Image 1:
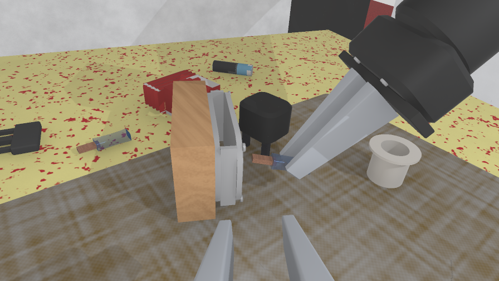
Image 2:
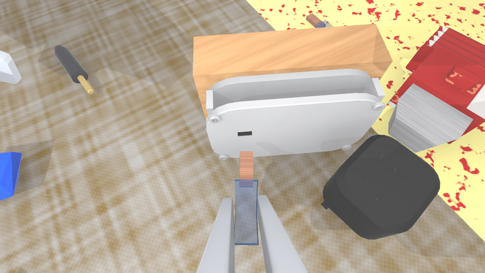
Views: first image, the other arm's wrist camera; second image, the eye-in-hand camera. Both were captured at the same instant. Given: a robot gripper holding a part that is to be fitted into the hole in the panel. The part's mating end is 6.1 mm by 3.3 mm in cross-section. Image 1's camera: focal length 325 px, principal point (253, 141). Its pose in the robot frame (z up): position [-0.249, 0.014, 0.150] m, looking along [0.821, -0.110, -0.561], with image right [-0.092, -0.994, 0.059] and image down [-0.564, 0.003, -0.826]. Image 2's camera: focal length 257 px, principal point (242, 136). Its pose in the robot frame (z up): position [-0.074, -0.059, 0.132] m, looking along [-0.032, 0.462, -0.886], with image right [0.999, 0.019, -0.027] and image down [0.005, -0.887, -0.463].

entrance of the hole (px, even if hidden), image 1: (238, 157)
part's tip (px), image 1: (252, 158)
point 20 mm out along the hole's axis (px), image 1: (268, 155)
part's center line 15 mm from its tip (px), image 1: (273, 161)
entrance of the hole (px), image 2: (244, 133)
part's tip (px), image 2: (246, 152)
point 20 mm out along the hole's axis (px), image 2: (248, 172)
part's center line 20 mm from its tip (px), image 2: (246, 194)
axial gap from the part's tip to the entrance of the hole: 9.3 mm
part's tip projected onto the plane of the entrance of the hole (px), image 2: (244, 135)
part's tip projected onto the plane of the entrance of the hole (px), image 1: (238, 158)
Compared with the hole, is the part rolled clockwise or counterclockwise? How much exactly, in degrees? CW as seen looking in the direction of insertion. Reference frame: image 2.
Can't tell exactly from this view: somewhere between 13° clockwise and 19° counterclockwise. A closer look or another angle would help.
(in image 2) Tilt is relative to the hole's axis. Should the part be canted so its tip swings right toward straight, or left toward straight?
Left
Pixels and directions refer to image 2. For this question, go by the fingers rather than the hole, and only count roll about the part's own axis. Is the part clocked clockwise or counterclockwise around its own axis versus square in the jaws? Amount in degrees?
Hard to tell from this view: probably between 14° clockwise and 18° counterclockwise. I'd look again from closer, or from another side.
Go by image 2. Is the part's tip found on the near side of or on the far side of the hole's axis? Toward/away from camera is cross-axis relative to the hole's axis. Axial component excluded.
far side
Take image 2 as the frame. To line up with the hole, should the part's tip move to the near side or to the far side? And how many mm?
near side, 1.5 mm
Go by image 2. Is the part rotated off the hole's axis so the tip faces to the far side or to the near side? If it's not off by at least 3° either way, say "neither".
near side
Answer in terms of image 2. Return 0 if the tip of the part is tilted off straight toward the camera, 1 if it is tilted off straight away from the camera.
0
